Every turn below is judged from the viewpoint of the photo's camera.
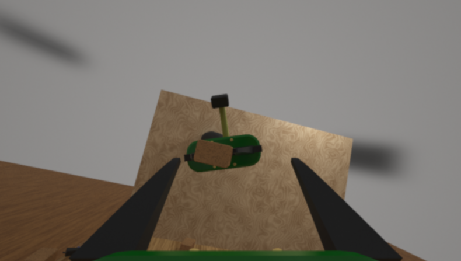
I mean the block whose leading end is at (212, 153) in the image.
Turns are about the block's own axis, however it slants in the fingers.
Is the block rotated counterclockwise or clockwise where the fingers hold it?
Clockwise
